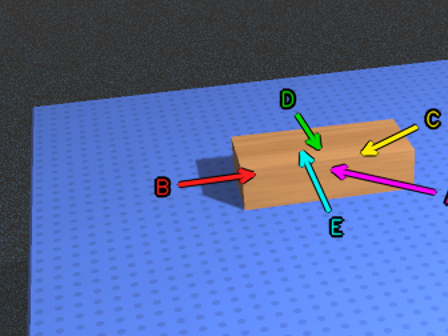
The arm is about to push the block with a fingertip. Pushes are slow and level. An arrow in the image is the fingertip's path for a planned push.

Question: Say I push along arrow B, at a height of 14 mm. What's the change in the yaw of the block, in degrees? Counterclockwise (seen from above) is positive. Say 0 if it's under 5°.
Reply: 0

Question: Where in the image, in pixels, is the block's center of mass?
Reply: [322, 162]

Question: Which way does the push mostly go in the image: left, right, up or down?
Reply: right
